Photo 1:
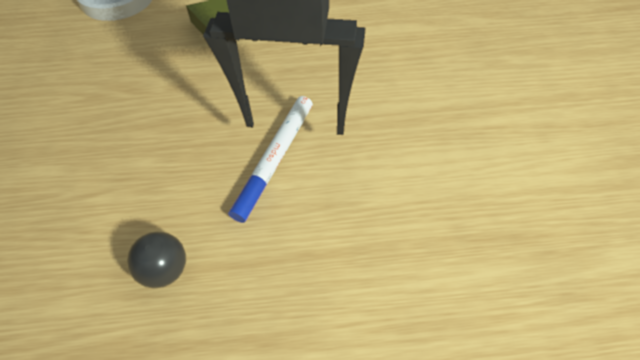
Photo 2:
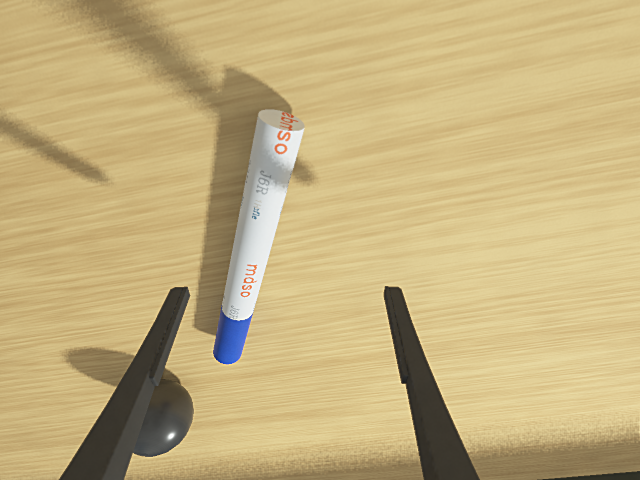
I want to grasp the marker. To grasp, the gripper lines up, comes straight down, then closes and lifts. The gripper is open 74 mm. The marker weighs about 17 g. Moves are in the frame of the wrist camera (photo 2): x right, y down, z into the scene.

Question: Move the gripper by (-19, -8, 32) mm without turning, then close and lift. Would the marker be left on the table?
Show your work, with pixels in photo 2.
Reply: Open fingertips: (173, 263) and (331, 263)
Their height above the table: 4 mm
Way in: clear.
The fingers overlap it by 12 mm from their tips.
Width at the pads: 17 mm
Once gripped, the pads press on it about 15° from head-on.
Weight: about 17 g
Center of mass: (247, 266), 2 mm horizontally from the middle of where it's gripped
The pads can hold that.
Answer: No.
